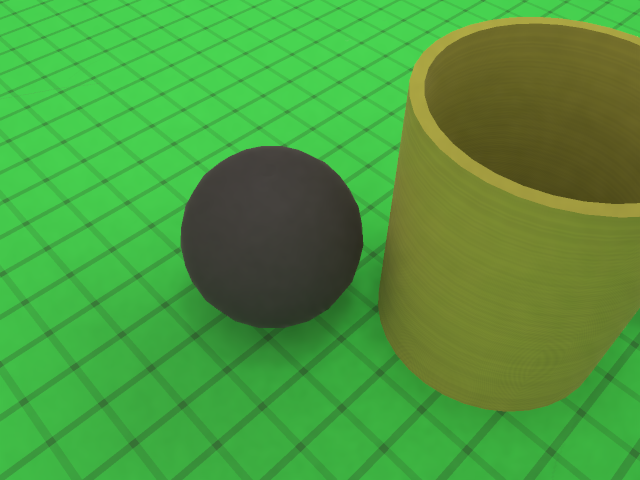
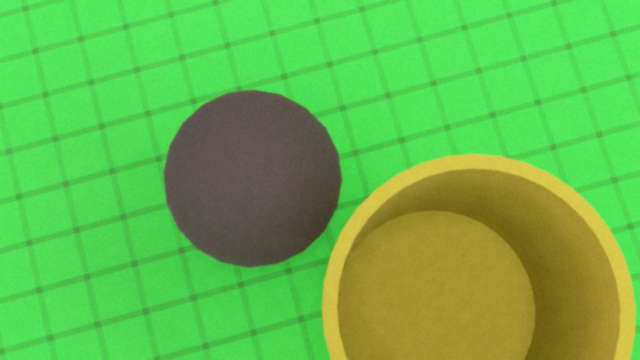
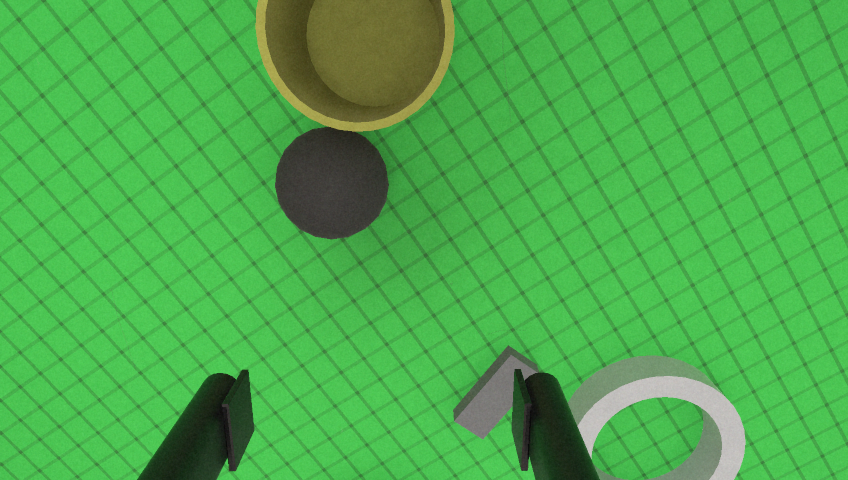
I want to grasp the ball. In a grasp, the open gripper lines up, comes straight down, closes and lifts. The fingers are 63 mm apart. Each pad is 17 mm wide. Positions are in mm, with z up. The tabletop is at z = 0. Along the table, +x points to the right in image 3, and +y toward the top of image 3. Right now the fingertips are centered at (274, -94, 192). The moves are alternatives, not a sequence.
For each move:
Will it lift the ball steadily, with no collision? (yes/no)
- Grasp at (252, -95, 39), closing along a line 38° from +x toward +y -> no
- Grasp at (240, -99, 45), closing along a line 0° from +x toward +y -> no
